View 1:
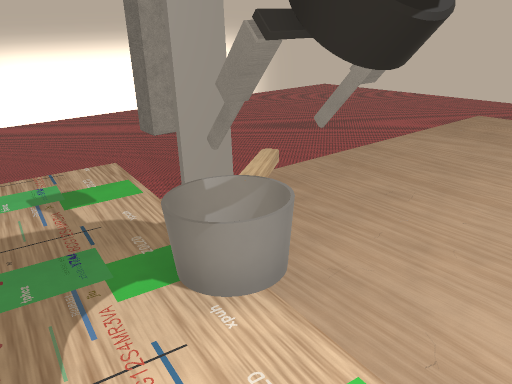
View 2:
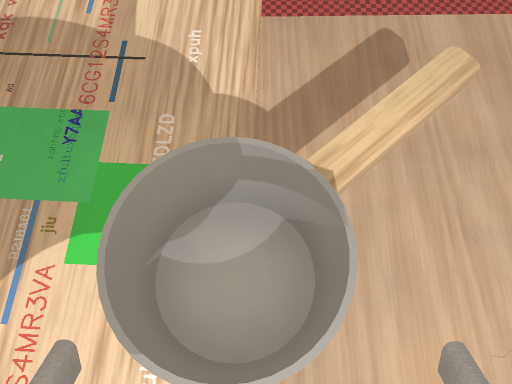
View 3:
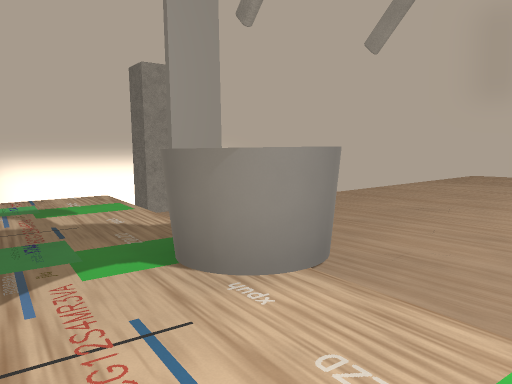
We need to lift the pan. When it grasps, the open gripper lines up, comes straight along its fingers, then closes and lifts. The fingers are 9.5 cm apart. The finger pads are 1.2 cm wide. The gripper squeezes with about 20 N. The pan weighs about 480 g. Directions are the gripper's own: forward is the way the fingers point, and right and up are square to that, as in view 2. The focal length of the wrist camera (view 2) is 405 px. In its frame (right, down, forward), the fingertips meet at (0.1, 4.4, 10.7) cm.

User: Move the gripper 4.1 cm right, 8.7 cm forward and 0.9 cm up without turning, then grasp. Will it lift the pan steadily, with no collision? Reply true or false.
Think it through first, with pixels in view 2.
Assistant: Open fingertips: (245, 195) and (454, 195)
Their height above the table: 7.7 cm
Way in: clear.
Between the pads: nothing. They close 0.4 cm to the side of it.
Answer: false

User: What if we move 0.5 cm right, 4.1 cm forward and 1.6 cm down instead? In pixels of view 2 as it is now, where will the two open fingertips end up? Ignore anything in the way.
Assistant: (145, 306) and (400, 306)

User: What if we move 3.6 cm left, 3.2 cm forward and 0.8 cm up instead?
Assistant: (5, 262) and (292, 263)

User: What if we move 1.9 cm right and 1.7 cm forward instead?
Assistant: (167, 312) and (479, 313)
